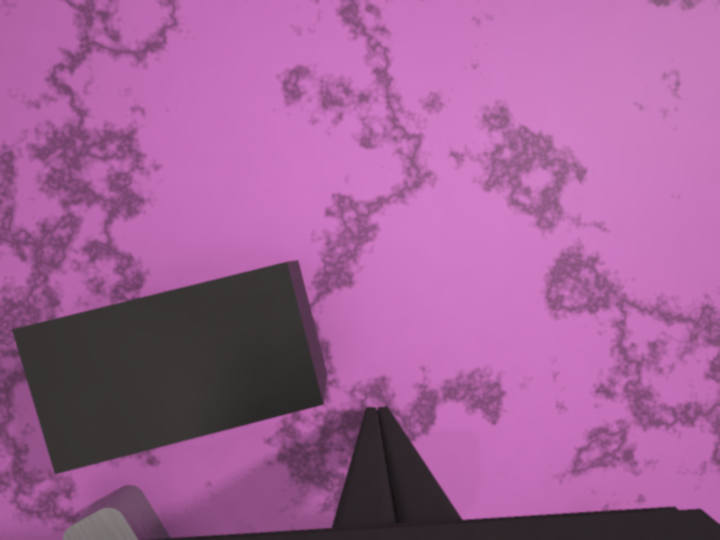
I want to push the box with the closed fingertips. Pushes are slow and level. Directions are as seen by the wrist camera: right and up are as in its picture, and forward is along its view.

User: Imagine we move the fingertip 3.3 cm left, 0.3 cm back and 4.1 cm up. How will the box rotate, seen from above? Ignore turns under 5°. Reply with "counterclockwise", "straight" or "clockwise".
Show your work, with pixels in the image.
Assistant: The push goes from [377, 422] to [283, 309].
In the image, it goes mostly up.
The center of mass is at [190, 355]. Projected to the push's height, it's at [200, 348].
The push's line passes right of the center of mass.
Pushing up, right of the center of mass, turns it counterclockwise.
Answer: counterclockwise

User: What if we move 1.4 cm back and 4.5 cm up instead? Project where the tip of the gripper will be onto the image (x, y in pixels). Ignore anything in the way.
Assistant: [379, 301]
